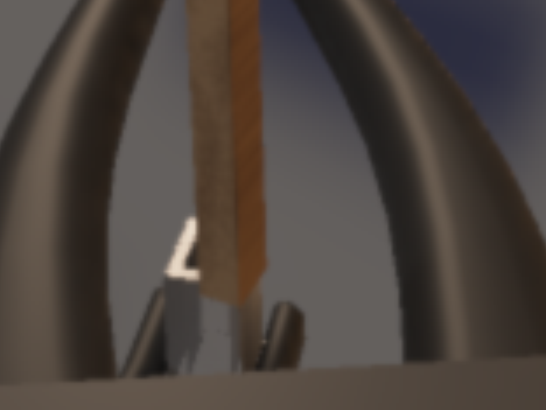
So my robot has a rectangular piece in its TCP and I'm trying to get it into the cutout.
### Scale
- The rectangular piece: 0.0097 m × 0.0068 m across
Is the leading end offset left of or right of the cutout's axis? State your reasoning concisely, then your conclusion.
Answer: Leading end at [233, 281], cutout at [212, 250]
Gap along the axis ≈ 1.5 mm
Pushed straight in, it lands at [233, 290]
Its miss has a component of 20.2 px right
Scale that way ≈ 6.65 px/mm
Offset = 20.2 / 6.65 = 3.0 mm
Answer: right
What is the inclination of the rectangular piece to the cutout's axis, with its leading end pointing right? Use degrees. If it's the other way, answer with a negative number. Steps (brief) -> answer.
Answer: Leading end at [233, 281]
30 mm back along its center line: [226, 98]
If it were straight, that would be at [226, 98]
The difference has a component of 0.0 px right
At about 7.07 px/mm, that's 0.0 / 7.07 = 0.0 mm
Its rear end leans asin(0.0 / 30) = 0° that way
Answer: 0
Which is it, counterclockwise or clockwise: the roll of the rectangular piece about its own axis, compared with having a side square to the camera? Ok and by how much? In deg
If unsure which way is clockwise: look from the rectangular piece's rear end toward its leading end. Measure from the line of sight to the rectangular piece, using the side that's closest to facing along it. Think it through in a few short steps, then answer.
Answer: Across its leading end, its midline runs from [212, 275] to [254, 287]
Square to the camera, that would run from [210, 282] to [256, 280]
So it's rolled about 27° clockwise
Answer: clockwise, 27°
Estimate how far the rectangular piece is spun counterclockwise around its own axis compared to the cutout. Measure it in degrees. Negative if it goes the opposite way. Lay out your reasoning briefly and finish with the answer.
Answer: Across its leading end, its midline runs from [212, 275] to [254, 287]
Matched to the cutout, that would run from [211, 278] to [256, 284]
So it's rolled about 12° clockwise
Answer: -12
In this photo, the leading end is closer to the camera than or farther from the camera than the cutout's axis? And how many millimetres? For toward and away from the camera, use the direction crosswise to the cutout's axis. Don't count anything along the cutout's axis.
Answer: closer, 9.2 mm
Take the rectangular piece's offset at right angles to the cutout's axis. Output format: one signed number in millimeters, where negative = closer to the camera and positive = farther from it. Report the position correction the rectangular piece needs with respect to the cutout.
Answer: 9.2
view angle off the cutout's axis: 53°
